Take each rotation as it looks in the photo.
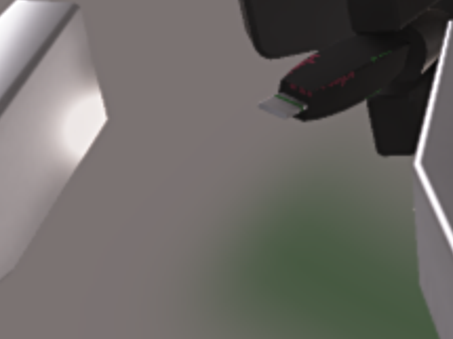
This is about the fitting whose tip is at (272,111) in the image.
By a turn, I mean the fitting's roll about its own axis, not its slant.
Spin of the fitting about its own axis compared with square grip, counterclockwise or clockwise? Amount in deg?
25° clockwise
